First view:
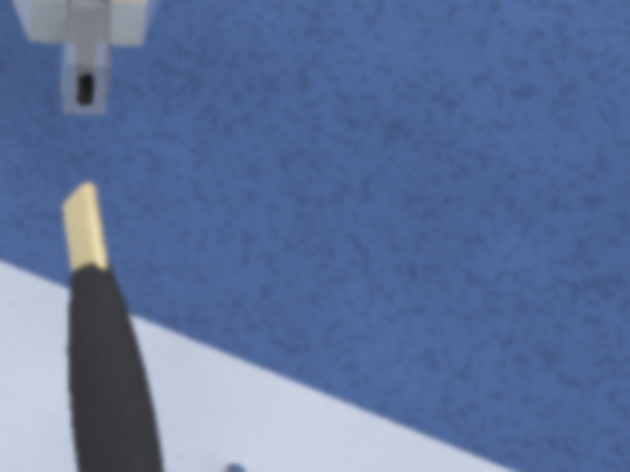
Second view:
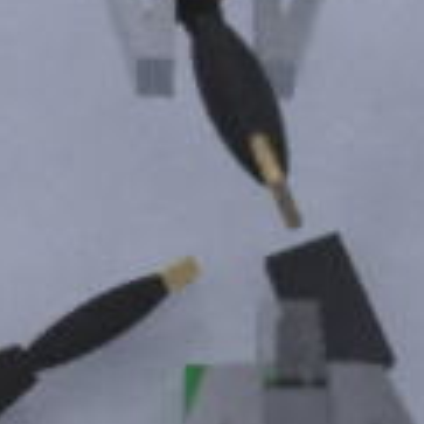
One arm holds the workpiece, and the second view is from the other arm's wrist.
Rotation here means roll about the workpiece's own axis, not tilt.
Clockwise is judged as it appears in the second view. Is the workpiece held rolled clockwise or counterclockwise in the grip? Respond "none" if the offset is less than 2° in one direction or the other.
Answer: counterclockwise

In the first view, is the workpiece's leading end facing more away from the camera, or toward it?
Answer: away
